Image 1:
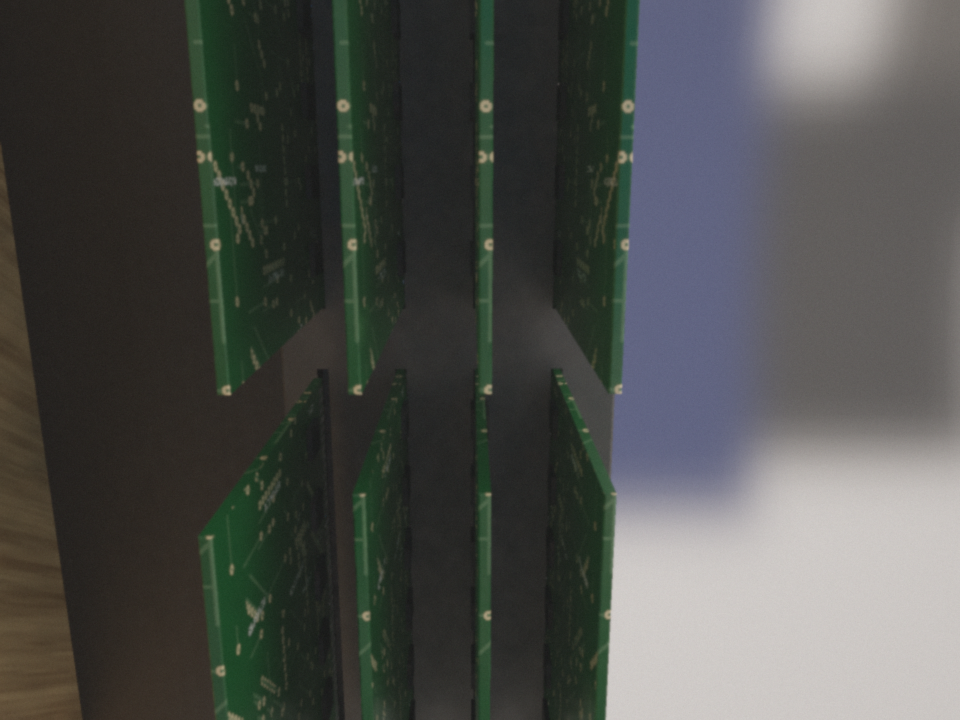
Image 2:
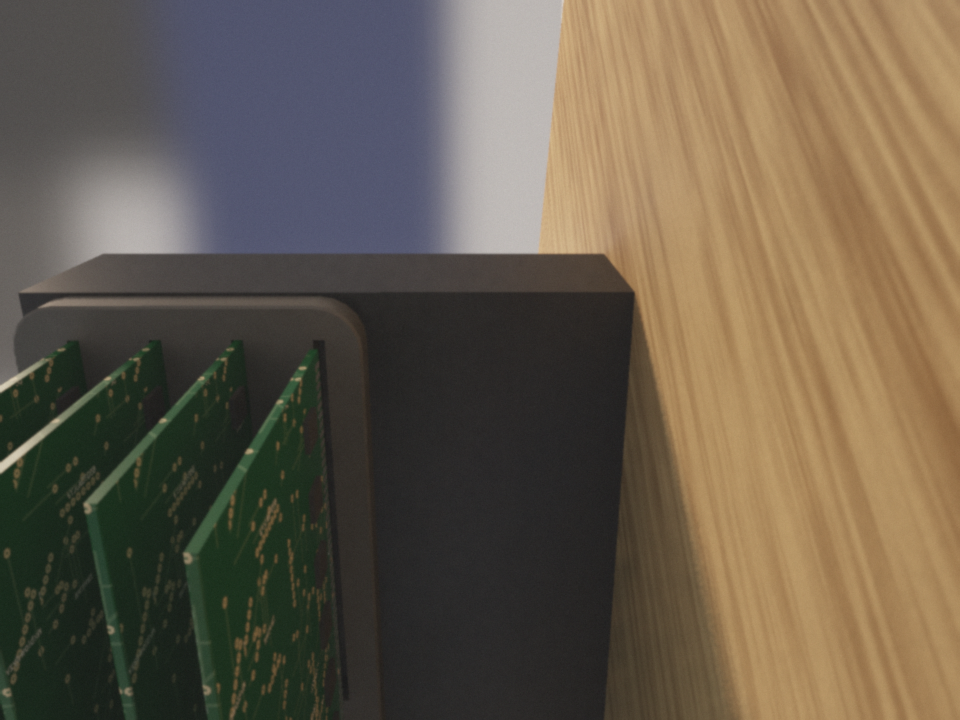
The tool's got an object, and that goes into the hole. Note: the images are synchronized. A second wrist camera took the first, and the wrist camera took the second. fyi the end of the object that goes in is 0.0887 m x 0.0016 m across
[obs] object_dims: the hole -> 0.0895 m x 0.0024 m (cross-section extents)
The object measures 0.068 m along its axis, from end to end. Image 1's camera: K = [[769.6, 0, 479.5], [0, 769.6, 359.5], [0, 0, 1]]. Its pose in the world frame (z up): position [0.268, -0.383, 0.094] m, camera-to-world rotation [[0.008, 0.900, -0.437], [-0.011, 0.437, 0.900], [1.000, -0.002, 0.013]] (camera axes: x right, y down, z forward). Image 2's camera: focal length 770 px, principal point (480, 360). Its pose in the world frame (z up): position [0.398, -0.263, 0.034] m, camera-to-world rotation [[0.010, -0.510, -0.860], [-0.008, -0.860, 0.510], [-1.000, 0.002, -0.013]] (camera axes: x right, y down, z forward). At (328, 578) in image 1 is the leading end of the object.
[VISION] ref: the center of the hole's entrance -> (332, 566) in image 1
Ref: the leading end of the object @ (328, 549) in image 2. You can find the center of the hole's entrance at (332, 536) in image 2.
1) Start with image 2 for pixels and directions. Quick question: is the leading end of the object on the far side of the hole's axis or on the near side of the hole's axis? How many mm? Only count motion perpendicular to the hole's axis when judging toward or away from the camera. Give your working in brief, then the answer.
Image 2: leading end at (328, 549), hole at (332, 536)
Image 1: leading end at (328, 578), hole at (332, 566)
Let g be the gap along the axis, d the offset away from image 2's camera, and s the offset to the right in image 2
s ≈ 0.0 mm
In image 2 it looks 2.7 mm out along the axis: 0.56 g + 0.83 d = 2.7
In image 1 it looks 2.6 mm out along the axis: 0.5 g - 0.86 d + 0.03 s = 2.6
Solving: g = 5.0 mm, d = -0.1 mm
Answer: Near side, 0.1 mm
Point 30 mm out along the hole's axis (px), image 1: (303, 649)
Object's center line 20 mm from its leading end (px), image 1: (309, 634)
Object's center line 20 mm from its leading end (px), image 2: (309, 610)
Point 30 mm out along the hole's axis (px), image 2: (304, 628)
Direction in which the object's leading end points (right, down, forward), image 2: [-0.01, -0.33, 0.94]
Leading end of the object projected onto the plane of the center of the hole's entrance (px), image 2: (332, 536)
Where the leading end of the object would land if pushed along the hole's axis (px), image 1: (332, 567)
